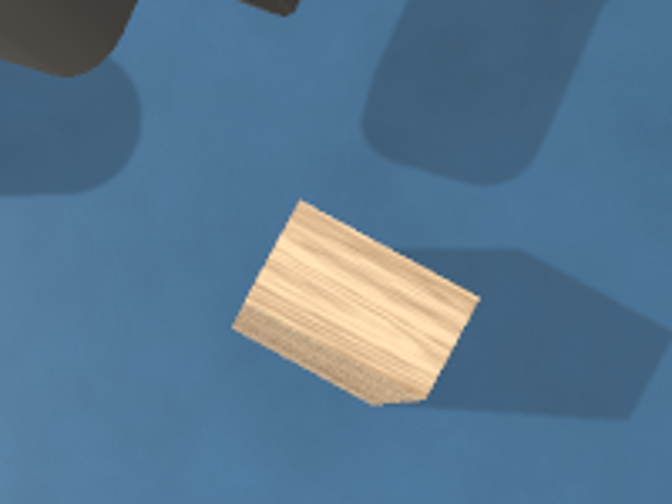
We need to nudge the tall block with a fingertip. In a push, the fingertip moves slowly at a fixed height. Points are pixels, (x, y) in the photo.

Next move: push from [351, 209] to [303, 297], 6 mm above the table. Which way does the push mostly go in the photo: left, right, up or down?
down

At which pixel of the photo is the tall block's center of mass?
[340, 314]

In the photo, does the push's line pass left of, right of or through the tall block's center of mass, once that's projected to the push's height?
Left of it

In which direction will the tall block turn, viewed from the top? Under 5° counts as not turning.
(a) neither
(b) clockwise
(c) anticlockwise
c
